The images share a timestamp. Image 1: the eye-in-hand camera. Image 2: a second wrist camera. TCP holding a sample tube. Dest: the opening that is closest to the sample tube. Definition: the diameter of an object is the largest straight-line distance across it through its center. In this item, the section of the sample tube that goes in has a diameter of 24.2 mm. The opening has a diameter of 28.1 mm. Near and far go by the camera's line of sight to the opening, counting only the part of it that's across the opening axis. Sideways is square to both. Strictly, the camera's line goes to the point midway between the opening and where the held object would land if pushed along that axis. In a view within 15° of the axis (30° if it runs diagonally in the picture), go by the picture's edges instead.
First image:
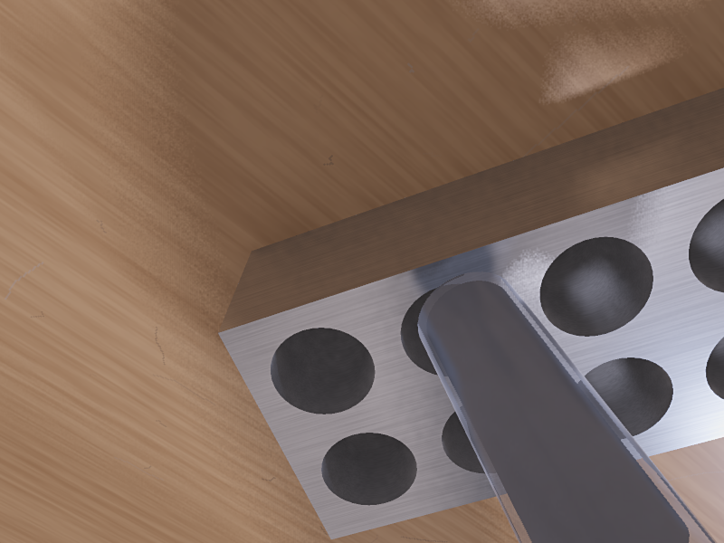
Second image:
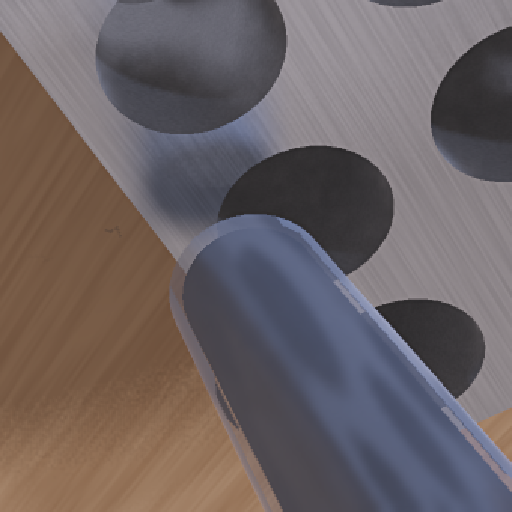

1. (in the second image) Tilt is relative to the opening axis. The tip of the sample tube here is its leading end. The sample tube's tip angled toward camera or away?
away
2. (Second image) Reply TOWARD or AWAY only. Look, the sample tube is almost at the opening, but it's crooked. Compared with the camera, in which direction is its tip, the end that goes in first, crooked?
AWAY
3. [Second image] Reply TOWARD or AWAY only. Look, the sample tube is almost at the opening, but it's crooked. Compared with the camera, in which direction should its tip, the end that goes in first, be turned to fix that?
TOWARD
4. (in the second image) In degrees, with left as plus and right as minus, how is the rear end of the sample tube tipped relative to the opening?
-7°
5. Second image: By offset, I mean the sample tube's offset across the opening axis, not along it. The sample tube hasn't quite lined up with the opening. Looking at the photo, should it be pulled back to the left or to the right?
It should be pulled back to the right.
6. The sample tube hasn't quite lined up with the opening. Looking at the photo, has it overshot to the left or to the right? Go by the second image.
It has overshot to the left.
